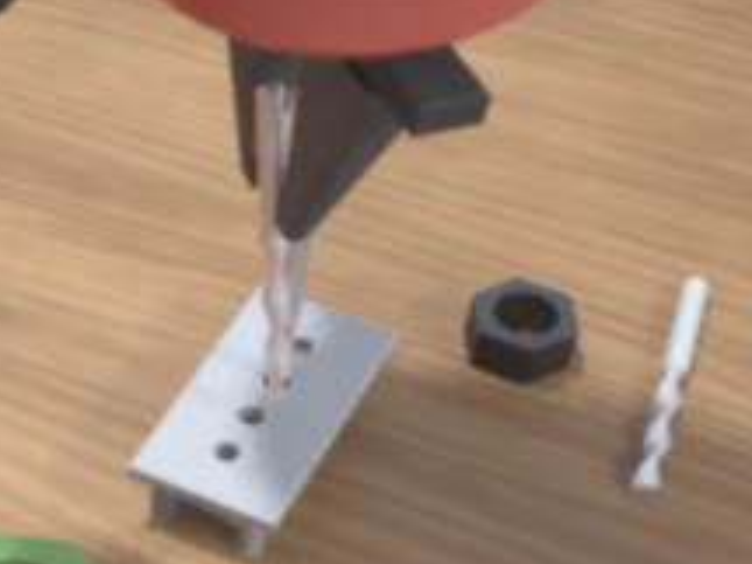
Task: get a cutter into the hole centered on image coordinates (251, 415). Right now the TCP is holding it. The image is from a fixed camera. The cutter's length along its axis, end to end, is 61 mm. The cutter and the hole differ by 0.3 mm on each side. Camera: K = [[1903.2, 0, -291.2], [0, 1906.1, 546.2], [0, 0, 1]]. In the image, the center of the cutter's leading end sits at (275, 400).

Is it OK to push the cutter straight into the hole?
Not yet. Tilt the cutter's rear end 9° right and 15° towards the camera, pivoting on its bottom. Move the cutter 3.9 mm left and 4.1 mm away from the camera. Then push it straight in.
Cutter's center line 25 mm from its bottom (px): (273, 279)
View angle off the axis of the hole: 45°
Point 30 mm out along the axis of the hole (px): (271, 299)
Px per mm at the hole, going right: 5.3
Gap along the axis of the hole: 8.9 mm
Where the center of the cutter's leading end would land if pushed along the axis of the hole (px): (269, 433)
